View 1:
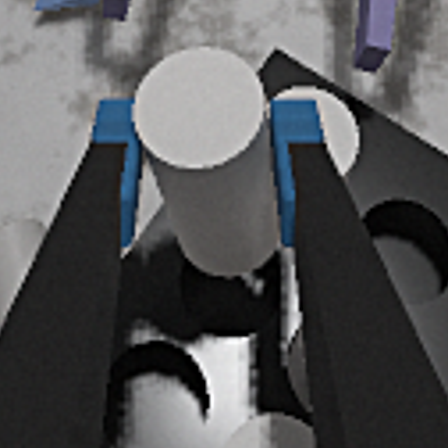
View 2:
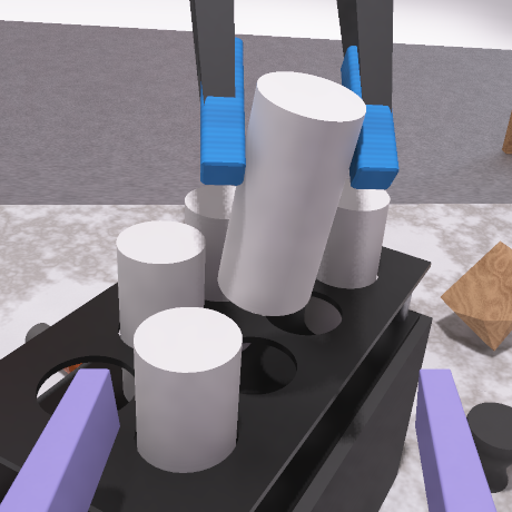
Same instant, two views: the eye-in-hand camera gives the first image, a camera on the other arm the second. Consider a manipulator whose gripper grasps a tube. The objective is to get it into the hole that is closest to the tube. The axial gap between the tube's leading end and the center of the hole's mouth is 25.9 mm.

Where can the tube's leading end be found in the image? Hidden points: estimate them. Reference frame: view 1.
(229, 223)

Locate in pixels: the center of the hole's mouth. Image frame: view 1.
(231, 282)

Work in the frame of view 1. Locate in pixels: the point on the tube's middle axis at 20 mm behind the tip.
(218, 178)

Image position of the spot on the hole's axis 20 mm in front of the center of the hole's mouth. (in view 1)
(232, 256)

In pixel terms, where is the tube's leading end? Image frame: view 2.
(263, 287)

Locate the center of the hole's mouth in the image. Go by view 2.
(252, 364)

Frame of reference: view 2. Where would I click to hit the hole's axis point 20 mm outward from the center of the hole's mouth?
(257, 297)

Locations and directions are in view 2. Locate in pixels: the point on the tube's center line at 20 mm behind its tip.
(282, 214)

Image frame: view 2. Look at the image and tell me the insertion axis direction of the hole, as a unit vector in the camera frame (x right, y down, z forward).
[-0.11, 0.86, 0.49]

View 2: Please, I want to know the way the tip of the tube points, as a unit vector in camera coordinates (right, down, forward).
[-0.24, 0.80, 0.55]

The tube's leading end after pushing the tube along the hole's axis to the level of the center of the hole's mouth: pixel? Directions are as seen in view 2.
(257, 376)

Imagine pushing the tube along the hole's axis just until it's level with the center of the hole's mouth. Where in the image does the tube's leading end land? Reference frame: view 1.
(227, 259)

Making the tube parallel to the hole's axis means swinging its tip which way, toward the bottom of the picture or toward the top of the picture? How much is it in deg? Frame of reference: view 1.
5° up

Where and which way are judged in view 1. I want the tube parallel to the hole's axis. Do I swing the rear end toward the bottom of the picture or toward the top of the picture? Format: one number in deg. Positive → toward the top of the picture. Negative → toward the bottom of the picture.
-5

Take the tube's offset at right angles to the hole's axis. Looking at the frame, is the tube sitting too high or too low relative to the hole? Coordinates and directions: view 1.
Too high

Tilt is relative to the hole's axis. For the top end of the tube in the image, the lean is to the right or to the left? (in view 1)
left

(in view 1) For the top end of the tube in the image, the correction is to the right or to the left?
right

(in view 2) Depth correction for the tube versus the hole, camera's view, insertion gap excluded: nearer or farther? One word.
farther

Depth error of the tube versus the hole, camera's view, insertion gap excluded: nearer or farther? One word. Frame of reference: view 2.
nearer

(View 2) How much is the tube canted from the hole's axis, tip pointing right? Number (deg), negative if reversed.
-8
